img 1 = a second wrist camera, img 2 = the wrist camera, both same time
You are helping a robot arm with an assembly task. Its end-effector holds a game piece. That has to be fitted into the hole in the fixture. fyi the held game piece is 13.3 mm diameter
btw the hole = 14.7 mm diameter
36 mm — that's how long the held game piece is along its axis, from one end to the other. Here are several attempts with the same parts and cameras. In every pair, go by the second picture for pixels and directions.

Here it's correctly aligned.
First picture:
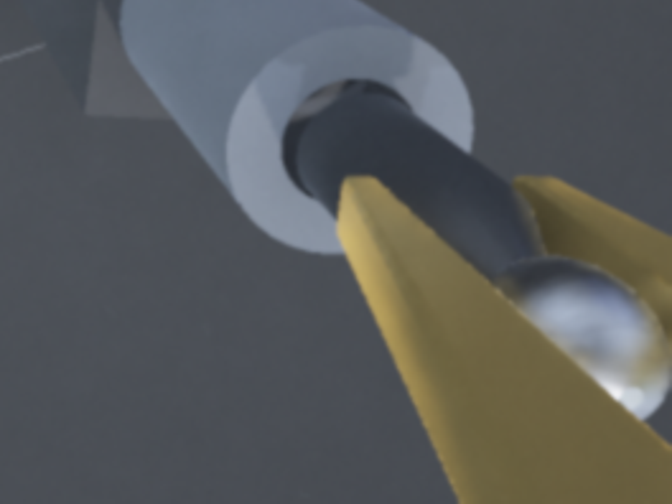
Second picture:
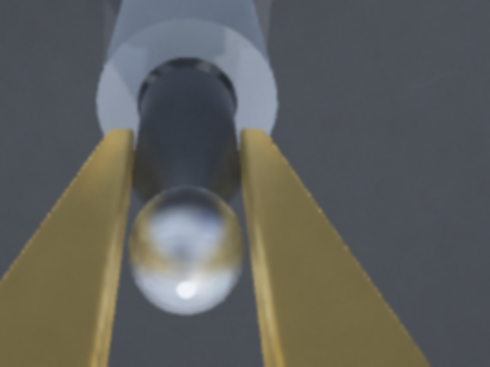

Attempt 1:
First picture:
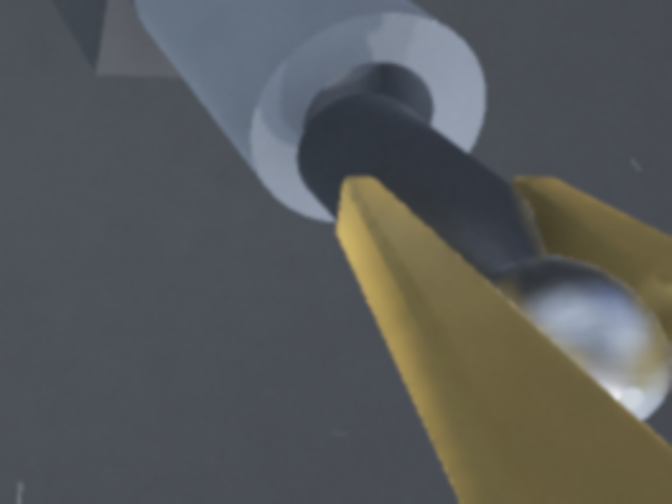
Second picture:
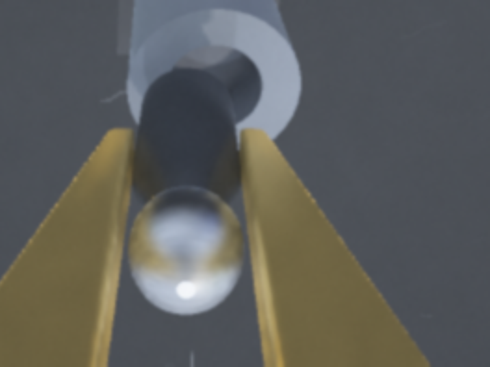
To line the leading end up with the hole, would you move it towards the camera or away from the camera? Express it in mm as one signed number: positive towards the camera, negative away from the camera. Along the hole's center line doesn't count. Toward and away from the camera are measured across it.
-0.4
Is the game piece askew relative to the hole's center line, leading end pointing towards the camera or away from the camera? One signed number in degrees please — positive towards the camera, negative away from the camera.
-6
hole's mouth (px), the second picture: (214, 88)

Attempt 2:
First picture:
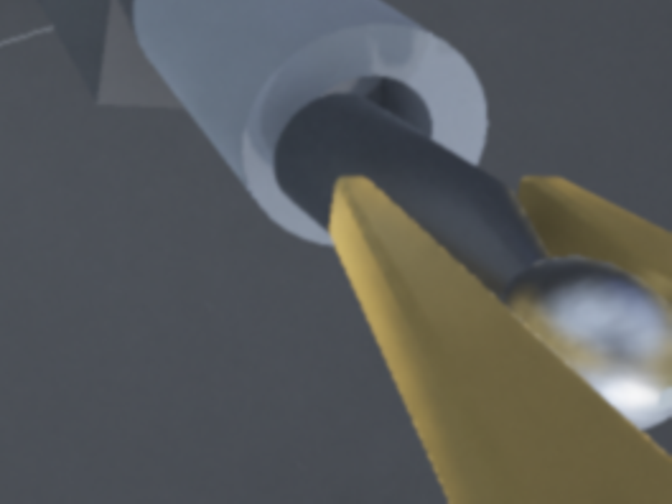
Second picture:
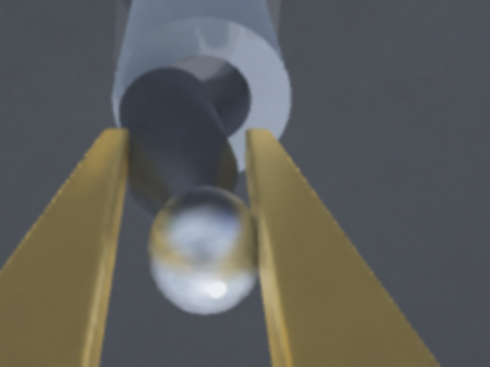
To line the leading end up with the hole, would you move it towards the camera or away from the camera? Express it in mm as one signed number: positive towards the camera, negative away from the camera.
-0.2
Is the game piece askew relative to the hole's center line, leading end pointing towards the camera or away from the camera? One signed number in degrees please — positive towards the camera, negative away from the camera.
-1
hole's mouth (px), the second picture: (201, 100)

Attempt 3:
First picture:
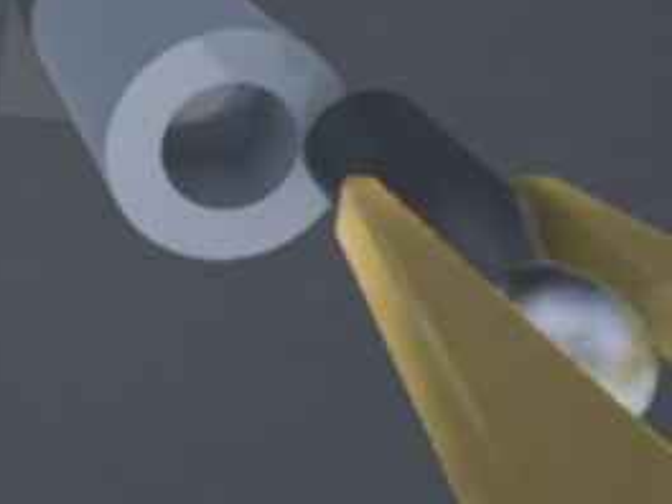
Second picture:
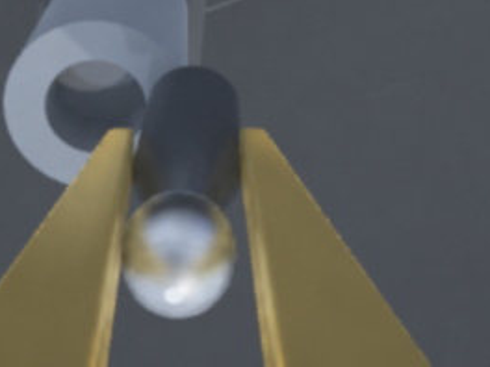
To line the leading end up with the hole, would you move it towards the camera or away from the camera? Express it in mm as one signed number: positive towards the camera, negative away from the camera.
-2.2
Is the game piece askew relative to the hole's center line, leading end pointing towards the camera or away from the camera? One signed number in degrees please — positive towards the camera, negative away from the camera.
2
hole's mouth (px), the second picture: (95, 107)

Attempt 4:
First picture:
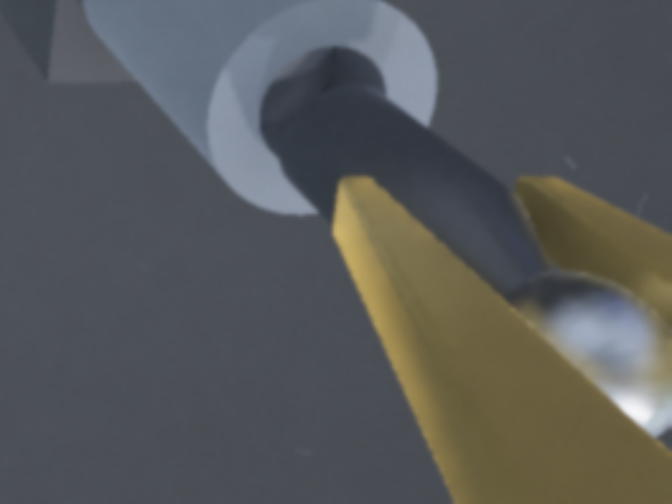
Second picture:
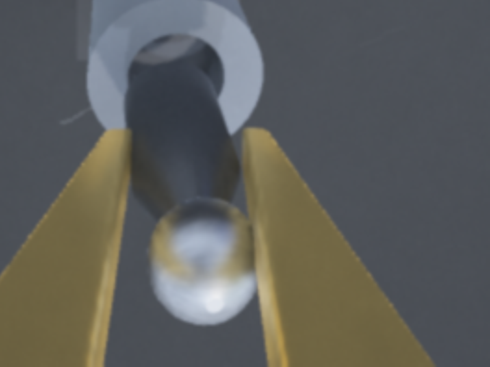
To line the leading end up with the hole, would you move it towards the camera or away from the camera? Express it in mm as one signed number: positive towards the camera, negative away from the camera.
0.8
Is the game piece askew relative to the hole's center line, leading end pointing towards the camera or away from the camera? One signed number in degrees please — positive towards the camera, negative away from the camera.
3
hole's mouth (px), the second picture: (176, 78)
